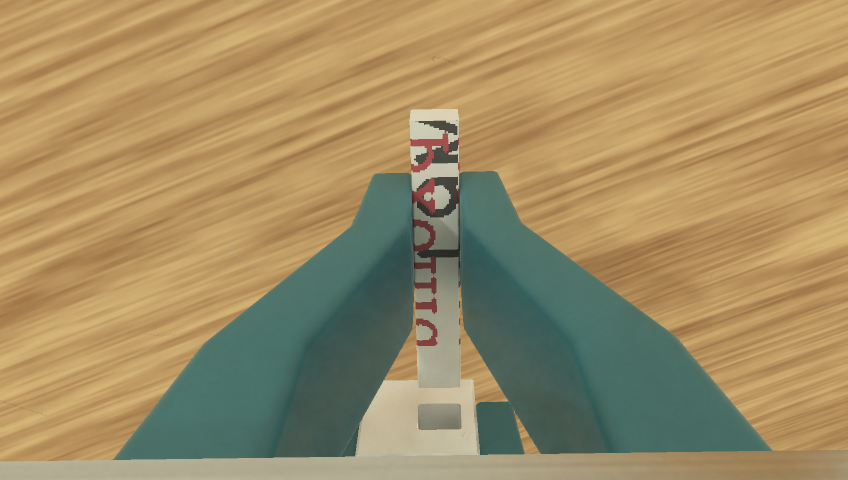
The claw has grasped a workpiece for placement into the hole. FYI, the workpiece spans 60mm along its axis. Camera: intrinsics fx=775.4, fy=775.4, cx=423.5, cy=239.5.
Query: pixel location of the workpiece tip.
(439, 376)

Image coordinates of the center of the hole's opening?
(439, 416)

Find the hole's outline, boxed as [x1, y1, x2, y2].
[417, 403, 462, 430]

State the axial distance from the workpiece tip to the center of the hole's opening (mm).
11 mm

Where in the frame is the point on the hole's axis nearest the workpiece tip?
(439, 376)

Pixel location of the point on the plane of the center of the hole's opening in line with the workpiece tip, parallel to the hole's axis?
(439, 416)

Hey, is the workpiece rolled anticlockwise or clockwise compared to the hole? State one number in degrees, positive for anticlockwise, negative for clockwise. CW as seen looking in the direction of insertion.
0
